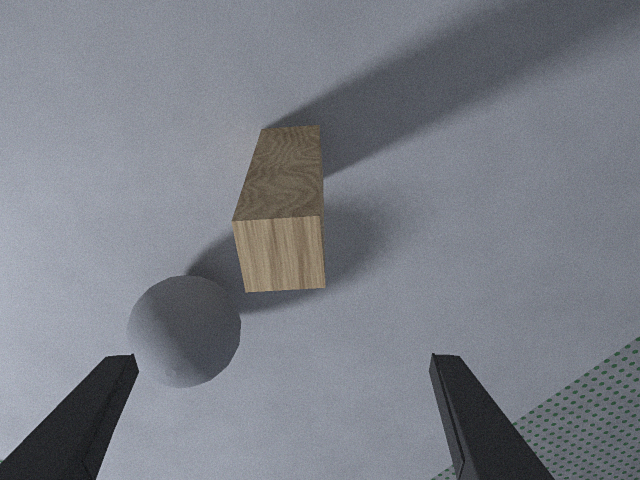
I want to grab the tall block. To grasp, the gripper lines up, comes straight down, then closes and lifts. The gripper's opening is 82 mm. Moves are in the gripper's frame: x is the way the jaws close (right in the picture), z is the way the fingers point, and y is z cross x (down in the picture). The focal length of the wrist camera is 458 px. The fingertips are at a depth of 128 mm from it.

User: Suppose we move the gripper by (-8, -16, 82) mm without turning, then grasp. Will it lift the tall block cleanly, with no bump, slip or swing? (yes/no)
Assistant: yes

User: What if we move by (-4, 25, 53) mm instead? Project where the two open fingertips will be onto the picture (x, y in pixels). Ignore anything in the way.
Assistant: (184, 306) and (386, 305)

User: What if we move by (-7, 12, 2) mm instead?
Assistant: (124, 386) and (401, 385)
